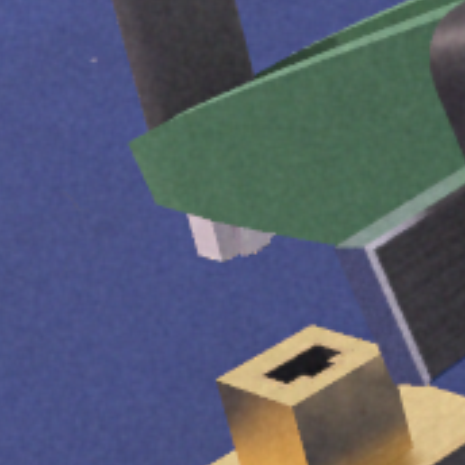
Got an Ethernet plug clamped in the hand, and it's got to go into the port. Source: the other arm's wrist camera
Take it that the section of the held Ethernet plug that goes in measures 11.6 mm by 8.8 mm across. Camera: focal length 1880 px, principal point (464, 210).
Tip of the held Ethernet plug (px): (239, 245)
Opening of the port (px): (302, 364)
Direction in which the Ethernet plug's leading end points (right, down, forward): [0.20, 0.91, 0.36]
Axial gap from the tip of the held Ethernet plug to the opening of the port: 0.0196 m
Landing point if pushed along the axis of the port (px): (267, 351)
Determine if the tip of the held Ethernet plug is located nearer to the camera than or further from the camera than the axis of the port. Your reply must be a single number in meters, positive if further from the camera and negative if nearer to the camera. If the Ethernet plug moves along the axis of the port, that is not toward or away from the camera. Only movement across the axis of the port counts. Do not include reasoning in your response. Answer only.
0.0081
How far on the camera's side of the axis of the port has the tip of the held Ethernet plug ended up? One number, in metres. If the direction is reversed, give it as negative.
-0.0081
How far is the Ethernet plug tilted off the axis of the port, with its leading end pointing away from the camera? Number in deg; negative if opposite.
0
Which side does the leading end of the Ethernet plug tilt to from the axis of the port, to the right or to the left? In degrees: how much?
0 degrees
